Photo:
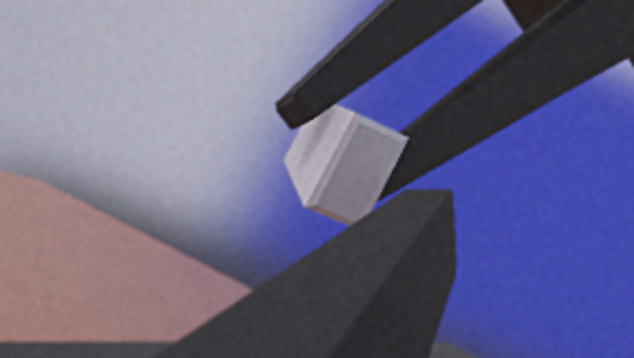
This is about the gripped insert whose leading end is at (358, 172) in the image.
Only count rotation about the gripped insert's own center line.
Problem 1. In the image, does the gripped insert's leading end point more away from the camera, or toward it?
toward

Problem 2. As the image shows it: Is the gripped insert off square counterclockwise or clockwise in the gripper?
counterclockwise
